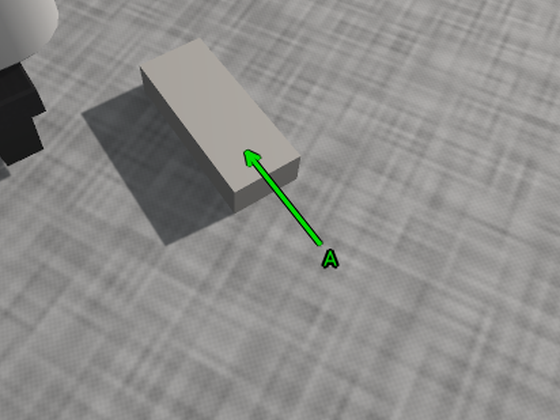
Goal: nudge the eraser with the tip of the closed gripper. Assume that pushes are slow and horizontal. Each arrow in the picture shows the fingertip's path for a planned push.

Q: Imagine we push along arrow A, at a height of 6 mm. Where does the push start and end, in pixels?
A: From (319, 243) to (247, 152)

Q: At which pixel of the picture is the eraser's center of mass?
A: (216, 120)

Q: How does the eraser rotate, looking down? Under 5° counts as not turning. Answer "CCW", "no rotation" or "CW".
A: no rotation
